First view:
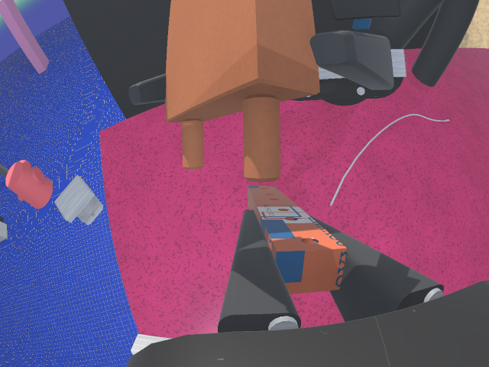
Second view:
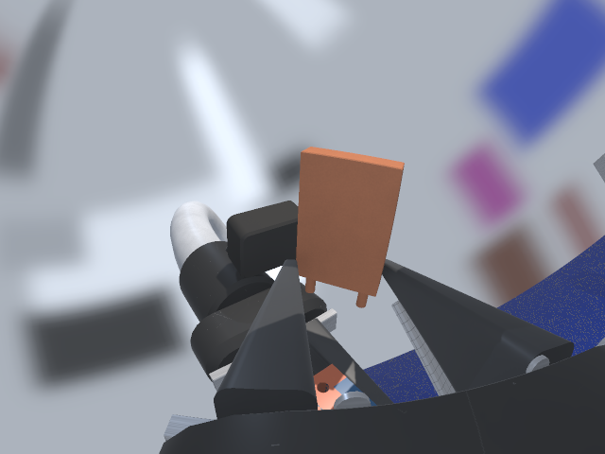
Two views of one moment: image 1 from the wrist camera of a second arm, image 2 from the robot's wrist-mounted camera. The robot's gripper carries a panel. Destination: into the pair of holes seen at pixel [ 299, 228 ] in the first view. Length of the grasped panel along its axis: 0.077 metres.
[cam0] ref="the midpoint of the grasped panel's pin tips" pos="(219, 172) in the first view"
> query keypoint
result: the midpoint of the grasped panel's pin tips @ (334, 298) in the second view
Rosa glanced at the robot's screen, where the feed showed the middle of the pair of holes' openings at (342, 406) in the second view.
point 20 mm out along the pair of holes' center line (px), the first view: (302, 178)
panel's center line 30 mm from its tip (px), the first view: (217, 32)
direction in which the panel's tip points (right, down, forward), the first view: [0.02, 0.99, 0.14]
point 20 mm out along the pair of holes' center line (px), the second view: (347, 387)
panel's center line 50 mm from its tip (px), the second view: (346, 214)
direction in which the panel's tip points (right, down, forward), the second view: [-0.05, 0.88, 0.48]
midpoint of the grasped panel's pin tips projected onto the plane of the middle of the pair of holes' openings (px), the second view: (331, 328)
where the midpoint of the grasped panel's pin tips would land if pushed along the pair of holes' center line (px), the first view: (219, 284)
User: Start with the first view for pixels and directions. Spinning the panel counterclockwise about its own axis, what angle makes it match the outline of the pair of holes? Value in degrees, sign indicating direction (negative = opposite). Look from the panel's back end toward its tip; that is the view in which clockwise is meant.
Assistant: -30
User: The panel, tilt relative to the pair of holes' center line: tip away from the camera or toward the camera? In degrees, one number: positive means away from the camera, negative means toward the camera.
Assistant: 1
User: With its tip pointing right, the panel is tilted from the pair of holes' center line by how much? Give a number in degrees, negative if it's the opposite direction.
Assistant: 2
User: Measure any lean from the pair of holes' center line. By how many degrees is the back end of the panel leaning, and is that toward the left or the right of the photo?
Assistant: 2°, toward the left.
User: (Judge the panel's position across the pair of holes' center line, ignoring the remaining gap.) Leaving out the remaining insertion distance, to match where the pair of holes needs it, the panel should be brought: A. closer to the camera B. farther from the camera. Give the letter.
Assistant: B
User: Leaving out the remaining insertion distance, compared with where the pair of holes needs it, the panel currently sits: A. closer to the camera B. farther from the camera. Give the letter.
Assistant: A
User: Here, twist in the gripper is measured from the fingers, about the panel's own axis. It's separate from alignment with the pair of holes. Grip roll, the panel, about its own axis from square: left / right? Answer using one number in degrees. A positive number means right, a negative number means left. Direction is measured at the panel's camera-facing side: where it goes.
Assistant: -25
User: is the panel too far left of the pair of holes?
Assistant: yes
